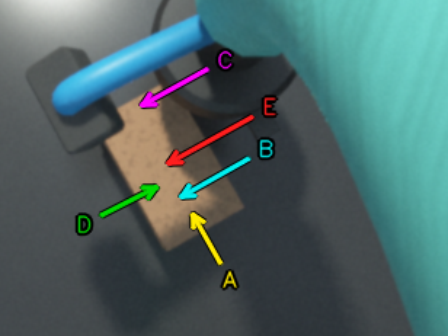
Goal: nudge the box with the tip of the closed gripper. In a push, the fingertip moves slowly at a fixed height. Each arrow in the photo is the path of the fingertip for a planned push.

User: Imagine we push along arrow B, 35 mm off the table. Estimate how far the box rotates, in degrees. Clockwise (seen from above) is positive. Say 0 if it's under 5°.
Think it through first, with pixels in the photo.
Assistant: The push goes from [248, 158] to [181, 196].
In the photo, it goes mostly left.
The center of mass is at [166, 166].
The push's line passes below the center of mass.
Pushing left, below the center of mass, turns it clockwise.
Answer: 27
